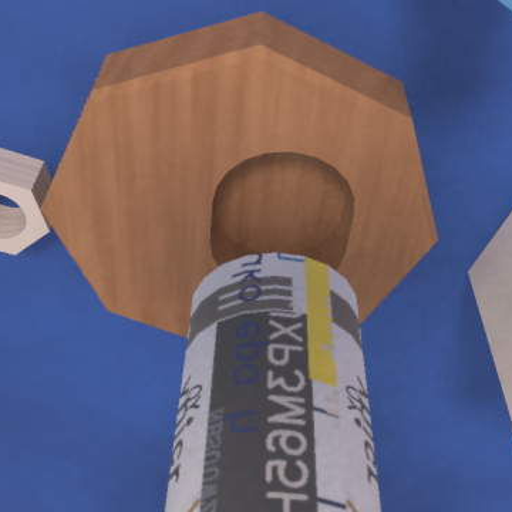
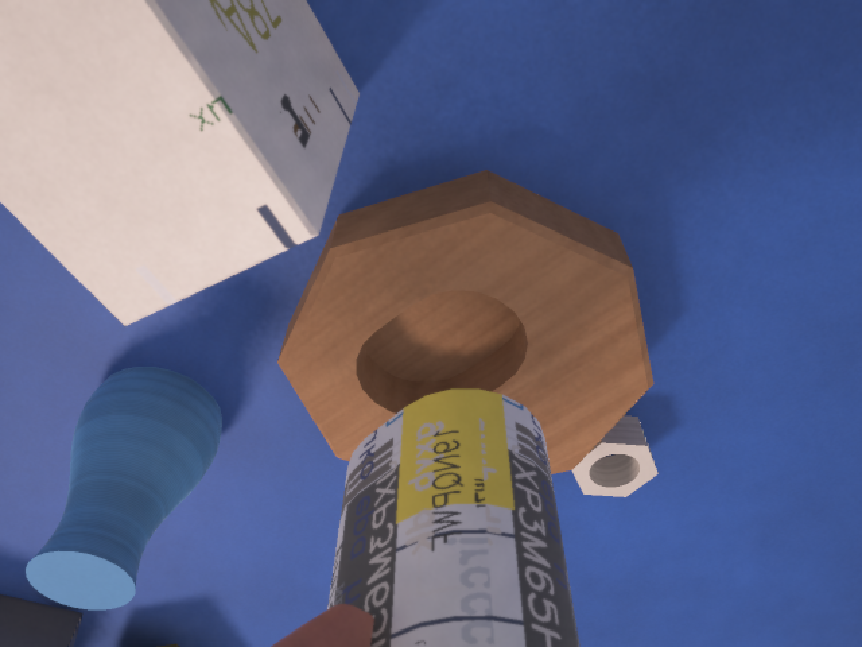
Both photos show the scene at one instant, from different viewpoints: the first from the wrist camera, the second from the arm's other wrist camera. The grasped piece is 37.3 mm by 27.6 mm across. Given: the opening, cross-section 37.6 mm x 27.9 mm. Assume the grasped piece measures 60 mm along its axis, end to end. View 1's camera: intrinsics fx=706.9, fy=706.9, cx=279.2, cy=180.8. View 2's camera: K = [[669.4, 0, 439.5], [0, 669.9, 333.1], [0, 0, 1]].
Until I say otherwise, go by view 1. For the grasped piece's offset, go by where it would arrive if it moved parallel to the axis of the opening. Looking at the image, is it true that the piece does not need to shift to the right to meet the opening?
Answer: No

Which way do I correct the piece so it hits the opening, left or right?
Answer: right

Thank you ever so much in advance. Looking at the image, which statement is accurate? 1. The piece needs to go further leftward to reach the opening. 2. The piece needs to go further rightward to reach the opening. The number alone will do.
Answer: 2

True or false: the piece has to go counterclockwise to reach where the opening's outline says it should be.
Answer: False.
